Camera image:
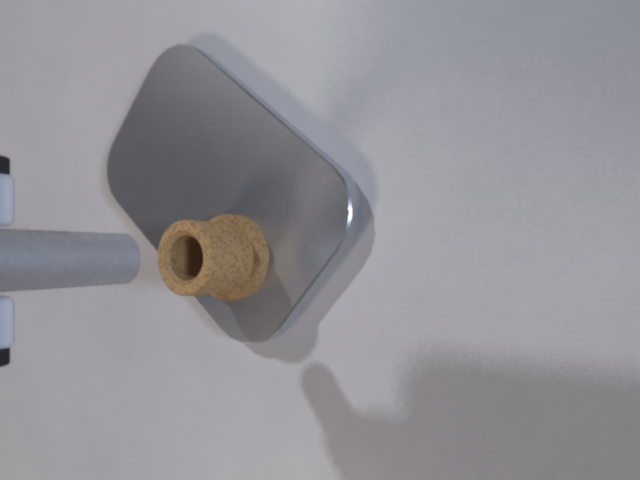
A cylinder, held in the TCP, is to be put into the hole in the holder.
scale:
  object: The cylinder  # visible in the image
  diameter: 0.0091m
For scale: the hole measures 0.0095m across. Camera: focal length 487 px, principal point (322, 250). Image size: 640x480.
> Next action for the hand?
It's lined up and straight, so slide it straight in.
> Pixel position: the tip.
(123, 258)
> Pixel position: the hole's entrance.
(182, 257)
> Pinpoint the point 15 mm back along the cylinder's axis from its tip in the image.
(39, 259)
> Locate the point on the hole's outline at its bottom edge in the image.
(183, 280)
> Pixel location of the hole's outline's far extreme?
(166, 258)
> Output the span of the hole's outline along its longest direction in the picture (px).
46 px
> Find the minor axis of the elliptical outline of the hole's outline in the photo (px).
33 px
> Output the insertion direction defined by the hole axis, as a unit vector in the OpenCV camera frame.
[0.50, 0.00, 0.87]
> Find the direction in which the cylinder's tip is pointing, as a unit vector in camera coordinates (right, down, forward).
[0.50, 0.00, 0.86]
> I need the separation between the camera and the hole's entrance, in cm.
10.4 cm
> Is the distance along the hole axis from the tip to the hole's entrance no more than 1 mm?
No
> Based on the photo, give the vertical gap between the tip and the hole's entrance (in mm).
14.2 mm
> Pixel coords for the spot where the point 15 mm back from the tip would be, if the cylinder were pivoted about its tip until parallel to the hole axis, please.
(40, 260)
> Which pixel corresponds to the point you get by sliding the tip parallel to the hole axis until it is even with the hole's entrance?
(182, 257)
